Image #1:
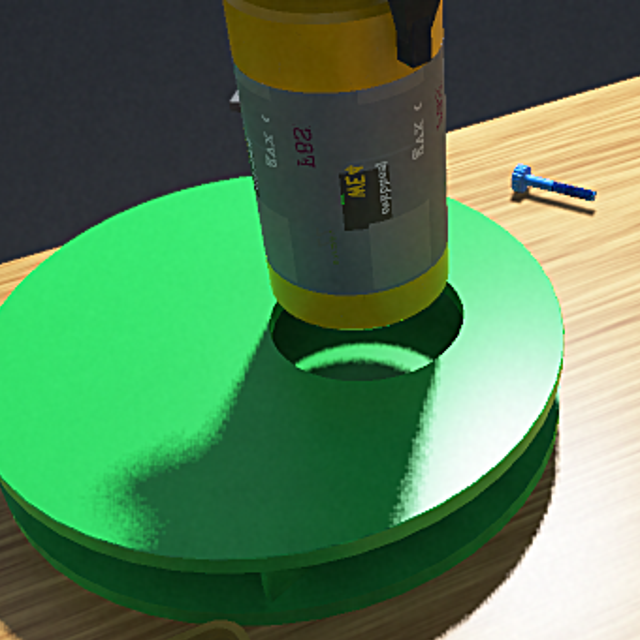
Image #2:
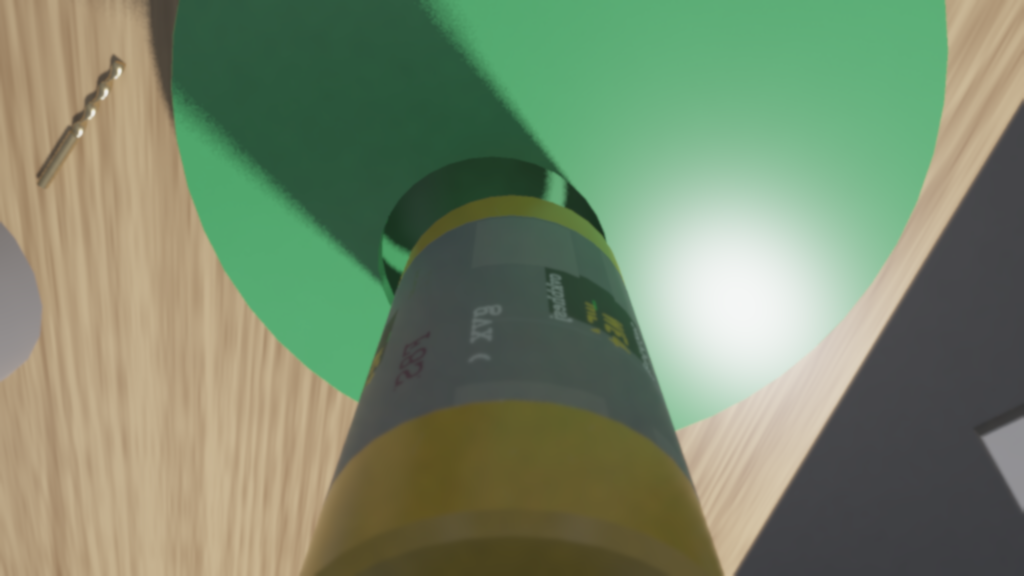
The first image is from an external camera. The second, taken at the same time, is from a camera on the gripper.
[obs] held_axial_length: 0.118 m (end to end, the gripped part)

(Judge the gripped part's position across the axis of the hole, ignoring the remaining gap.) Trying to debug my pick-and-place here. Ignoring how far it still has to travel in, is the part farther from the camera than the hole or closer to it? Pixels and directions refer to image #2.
Farther
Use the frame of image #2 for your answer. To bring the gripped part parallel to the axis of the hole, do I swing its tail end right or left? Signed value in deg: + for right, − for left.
0
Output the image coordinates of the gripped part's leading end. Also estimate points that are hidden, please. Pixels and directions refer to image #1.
[359, 277]
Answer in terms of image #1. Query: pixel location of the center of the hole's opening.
[366, 316]
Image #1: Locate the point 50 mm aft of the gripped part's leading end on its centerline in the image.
[347, 149]
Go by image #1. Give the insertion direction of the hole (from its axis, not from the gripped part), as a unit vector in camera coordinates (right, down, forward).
[0.06, 0.70, 0.71]
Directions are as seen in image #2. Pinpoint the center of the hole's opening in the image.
[493, 269]
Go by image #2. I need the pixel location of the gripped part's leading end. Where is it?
[511, 297]
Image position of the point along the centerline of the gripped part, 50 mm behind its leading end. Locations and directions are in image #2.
[511, 412]
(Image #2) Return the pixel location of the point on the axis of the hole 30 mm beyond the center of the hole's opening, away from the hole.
[490, 321]
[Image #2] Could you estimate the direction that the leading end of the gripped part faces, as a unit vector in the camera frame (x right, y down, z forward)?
[0.00, -0.47, 0.88]
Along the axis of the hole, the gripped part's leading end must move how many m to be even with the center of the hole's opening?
0.0126 m
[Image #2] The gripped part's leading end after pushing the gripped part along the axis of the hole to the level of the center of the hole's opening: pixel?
[511, 277]
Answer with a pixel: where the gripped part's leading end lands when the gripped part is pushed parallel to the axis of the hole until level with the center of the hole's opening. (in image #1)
[362, 306]
